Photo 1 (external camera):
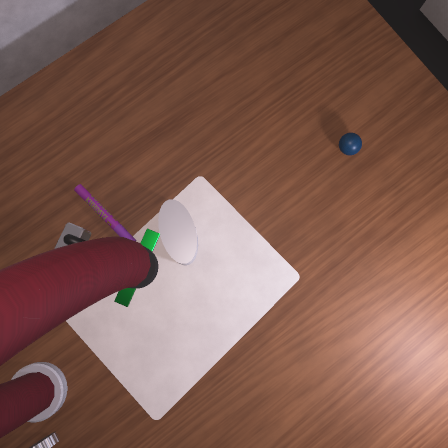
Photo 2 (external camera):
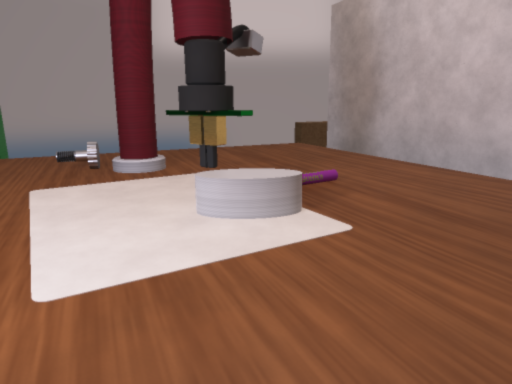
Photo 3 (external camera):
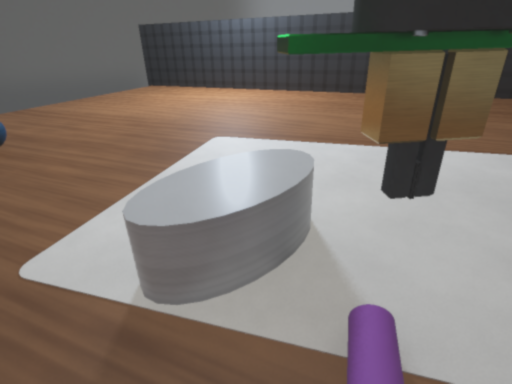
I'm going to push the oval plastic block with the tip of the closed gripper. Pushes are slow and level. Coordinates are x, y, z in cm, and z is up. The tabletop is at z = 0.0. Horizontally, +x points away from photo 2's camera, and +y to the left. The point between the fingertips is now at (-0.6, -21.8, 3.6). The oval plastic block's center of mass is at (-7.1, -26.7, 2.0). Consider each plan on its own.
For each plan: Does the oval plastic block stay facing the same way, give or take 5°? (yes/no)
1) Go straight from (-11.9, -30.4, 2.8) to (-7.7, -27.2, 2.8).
yes
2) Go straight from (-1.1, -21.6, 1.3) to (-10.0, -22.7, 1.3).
no
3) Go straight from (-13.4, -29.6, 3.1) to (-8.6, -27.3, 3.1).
yes
